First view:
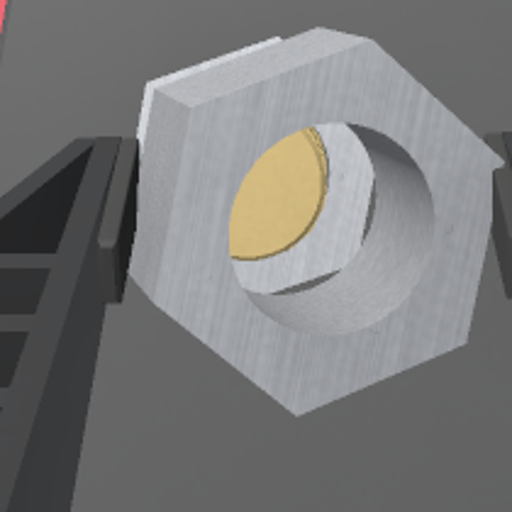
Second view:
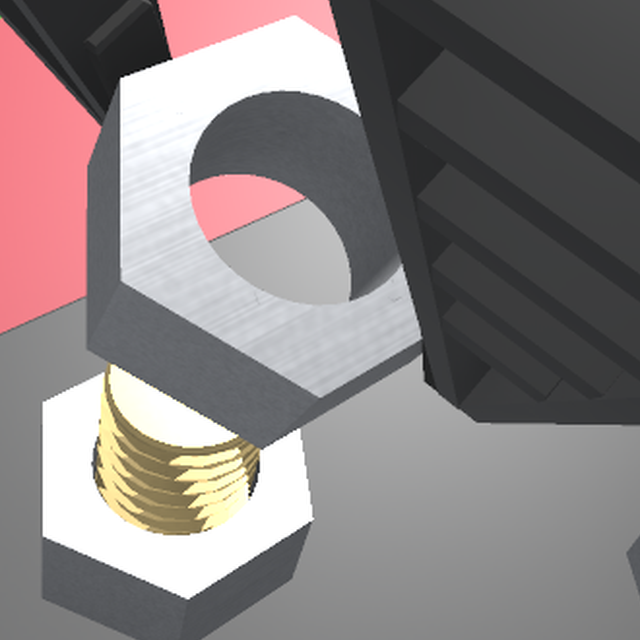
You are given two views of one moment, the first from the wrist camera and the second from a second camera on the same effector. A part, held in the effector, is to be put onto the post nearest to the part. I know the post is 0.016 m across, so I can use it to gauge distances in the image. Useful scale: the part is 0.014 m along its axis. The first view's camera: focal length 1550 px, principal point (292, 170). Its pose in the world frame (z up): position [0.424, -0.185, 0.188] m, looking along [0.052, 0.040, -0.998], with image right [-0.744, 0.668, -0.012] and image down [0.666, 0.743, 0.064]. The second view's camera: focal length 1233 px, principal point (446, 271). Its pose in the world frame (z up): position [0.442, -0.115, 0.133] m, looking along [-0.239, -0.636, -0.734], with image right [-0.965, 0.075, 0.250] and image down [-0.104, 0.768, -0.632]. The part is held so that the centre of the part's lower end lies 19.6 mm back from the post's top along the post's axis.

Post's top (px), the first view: (246, 183)
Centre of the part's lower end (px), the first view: (283, 199)
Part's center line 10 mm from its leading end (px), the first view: (319, 221)
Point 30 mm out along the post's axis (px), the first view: (230, 211)
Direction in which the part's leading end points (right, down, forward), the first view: [-0.29, -0.16, 0.95]
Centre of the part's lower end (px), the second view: (252, 268)
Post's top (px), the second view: (191, 378)
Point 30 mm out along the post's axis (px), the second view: (231, 147)
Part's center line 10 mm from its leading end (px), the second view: (291, 215)
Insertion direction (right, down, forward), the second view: [-0.25, 0.63, 0.73]
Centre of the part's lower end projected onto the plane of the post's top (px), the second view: (223, 405)
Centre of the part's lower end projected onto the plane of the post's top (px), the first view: (287, 182)
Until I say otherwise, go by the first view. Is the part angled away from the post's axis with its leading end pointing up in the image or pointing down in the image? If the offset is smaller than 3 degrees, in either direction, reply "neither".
Up
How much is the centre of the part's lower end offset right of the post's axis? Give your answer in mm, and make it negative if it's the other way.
4.0
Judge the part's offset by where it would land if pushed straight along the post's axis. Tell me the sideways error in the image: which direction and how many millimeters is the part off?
Right, 4.0 mm
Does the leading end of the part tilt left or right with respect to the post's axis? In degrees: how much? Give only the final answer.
17 degrees left
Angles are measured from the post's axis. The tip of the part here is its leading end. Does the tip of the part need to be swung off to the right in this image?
Yes.
